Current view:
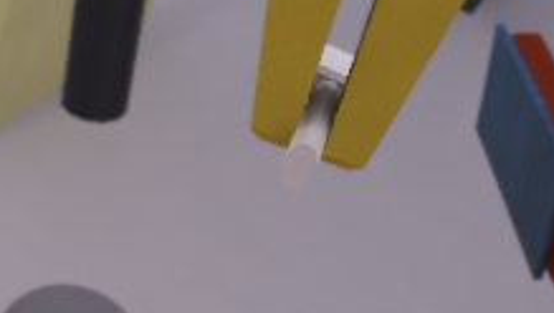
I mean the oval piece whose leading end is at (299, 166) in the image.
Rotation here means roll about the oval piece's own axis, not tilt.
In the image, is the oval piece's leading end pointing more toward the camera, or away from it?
toward
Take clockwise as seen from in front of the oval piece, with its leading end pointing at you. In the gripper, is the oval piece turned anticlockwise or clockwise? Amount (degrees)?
4° clockwise
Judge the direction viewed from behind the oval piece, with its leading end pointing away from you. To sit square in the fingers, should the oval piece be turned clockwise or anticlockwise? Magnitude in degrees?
4° clockwise
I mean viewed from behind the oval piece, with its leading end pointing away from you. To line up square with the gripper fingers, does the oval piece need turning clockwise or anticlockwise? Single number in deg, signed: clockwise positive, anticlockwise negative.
4
